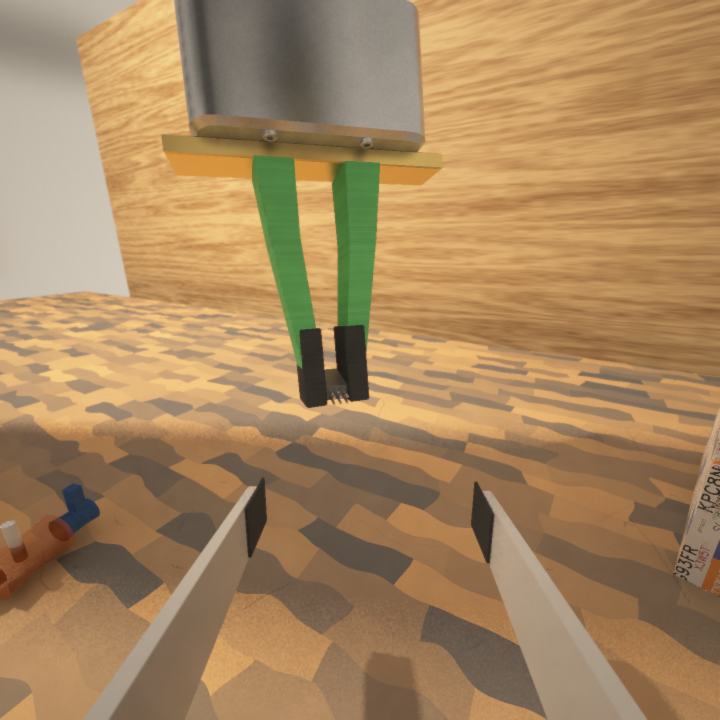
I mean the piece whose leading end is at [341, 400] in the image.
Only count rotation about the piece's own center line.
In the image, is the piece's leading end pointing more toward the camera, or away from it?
Toward
